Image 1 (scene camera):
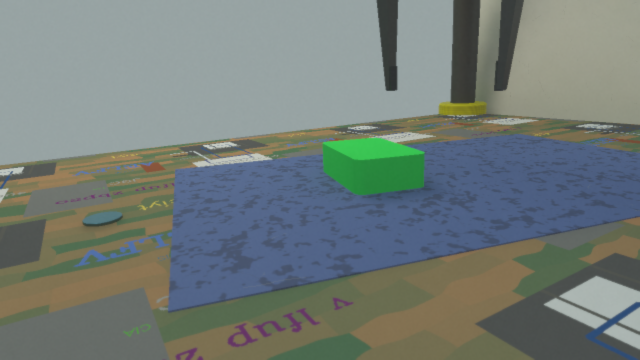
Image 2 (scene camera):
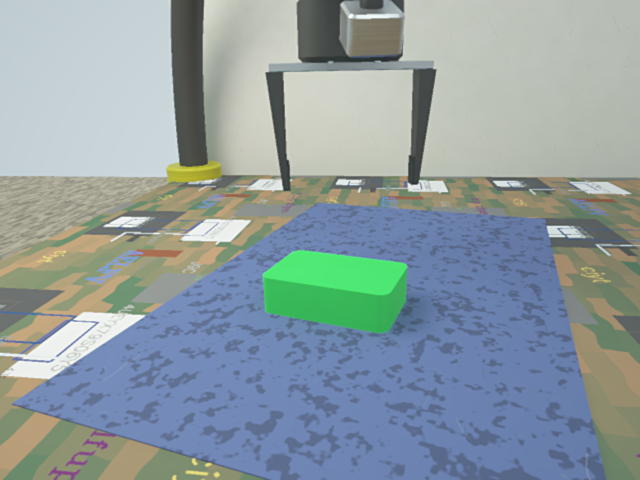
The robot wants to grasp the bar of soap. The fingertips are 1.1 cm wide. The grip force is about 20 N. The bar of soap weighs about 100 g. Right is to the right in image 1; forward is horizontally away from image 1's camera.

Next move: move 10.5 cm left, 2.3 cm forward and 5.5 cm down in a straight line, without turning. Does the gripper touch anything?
Yes.
